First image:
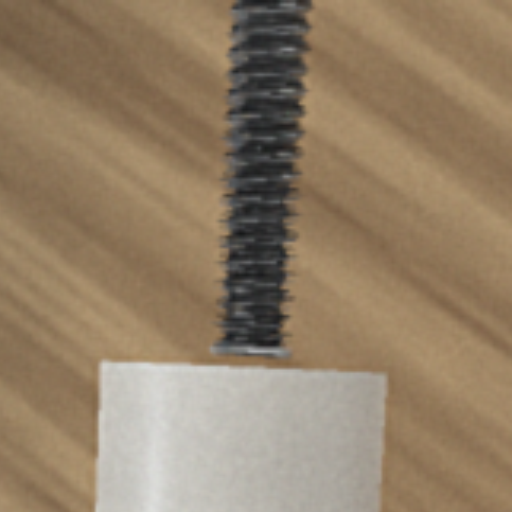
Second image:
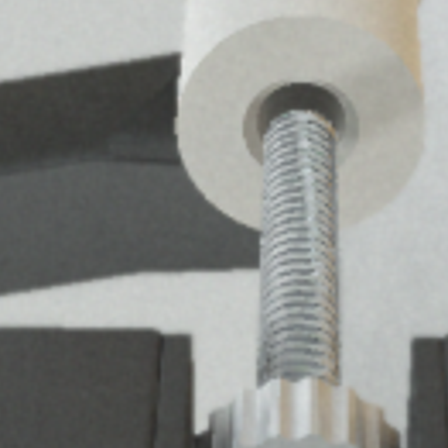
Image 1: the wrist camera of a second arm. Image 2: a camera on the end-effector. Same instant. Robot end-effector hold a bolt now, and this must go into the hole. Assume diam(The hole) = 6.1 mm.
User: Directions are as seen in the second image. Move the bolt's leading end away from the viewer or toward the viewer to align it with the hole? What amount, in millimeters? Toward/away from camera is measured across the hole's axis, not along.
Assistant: 0.4 mm toward
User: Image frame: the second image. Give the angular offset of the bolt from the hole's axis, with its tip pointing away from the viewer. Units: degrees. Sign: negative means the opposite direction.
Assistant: -0.7
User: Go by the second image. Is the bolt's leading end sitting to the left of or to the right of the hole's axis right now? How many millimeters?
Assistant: 0.0 mm
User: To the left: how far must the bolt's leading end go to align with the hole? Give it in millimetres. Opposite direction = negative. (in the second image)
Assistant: 0.0
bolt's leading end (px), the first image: [251, 356]
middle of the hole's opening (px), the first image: [243, 367]
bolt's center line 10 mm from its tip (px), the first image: [261, 179]
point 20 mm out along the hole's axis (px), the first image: [259, 11]
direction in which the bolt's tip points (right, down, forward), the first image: [-0.05, 0.98, 0.18]
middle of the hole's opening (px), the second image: [301, 129]
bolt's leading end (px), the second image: [300, 139]
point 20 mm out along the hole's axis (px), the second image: [300, 296]
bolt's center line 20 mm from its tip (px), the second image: [299, 311]
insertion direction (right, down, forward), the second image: [0.02, -0.61, 0.79]
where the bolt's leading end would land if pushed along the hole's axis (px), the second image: [300, 134]
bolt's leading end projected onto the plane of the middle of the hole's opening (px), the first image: [250, 368]
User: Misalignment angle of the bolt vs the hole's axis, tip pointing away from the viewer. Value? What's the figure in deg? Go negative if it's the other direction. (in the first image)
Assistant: 0.2
